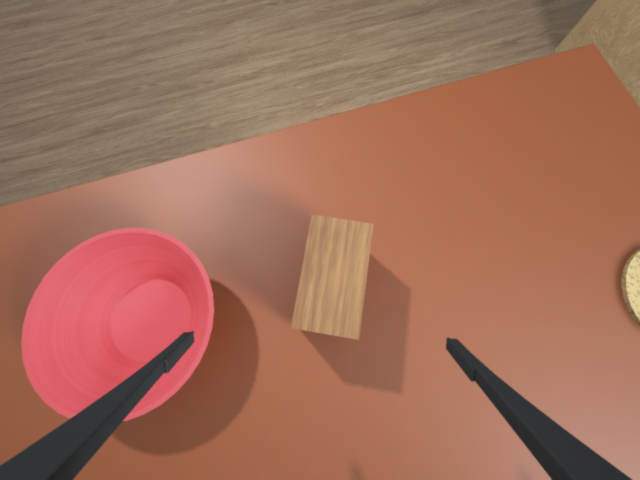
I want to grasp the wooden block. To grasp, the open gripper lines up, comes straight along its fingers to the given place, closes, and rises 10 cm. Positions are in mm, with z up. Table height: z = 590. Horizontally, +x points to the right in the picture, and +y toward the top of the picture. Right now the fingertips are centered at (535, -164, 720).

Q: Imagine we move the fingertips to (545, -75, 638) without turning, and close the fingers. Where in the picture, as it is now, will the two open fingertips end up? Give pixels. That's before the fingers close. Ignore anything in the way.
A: (263, 210) and (402, 213)

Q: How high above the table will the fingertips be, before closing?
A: 48 mm

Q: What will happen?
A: It slips out as the fingers close.

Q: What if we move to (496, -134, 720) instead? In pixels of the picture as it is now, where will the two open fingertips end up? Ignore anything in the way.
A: (116, 267) and (352, 273)

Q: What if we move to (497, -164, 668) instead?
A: (165, 333) and (346, 337)

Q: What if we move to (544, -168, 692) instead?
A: (233, 343) and (442, 348)

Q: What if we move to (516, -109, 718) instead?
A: (169, 216) and (392, 221)
